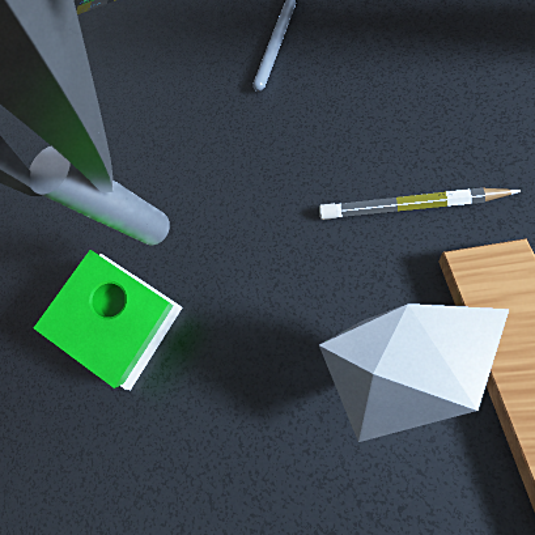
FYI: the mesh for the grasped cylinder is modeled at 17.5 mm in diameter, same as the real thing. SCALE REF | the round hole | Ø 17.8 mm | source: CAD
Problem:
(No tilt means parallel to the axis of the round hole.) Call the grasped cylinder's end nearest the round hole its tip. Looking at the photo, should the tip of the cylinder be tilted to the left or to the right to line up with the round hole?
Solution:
To the left.
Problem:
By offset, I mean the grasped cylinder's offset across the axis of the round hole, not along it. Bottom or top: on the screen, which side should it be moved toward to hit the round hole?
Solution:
bottom
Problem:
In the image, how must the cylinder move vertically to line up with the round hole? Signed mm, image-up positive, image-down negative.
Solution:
-32.3 mm
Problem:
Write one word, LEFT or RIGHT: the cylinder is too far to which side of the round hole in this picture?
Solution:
RIGHT
